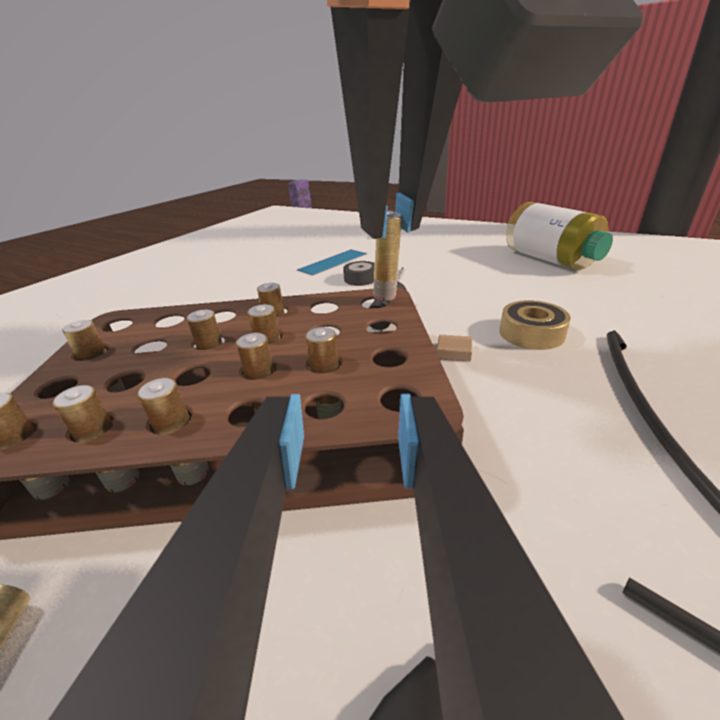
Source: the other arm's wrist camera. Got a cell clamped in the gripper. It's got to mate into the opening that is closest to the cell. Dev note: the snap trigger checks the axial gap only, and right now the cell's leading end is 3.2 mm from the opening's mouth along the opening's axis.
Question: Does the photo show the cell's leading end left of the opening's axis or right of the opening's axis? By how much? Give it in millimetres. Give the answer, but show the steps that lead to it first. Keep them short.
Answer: Lower end at (384, 296), opening at (375, 302)
Gap along the axis ≈ 3.2 mm
Pushed straight in, it lands at (384, 300)
Its miss has a component of 9.3 px right
Scale that way ≈ 1.57 px/mm
Offset = 9.3 / 1.57 = 5.9 mm
=> 5.9 mm right
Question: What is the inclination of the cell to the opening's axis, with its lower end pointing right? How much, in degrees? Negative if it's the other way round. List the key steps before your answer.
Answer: Lower end at (384, 296)
50 mm back along its center line: (389, 214)
If it were straight, that would be at (382, 214)
The difference has a component of 7.4 px right
At about 1.79 px/mm, that's 7.4 / 1.79 = 4.1 mm
Its top leans asin(4.1 / 50) = 5° that way, so its lower end points left
=> -5
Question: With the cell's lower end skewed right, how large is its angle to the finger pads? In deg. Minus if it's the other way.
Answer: -3
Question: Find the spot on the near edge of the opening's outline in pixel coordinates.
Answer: (375, 307)
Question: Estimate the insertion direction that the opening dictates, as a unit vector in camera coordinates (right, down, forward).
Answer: [0.06, 0.83, 0.55]
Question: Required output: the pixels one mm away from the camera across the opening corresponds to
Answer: 0.7
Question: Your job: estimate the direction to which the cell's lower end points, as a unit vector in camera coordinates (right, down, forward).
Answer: [-0.02, 0.82, 0.58]
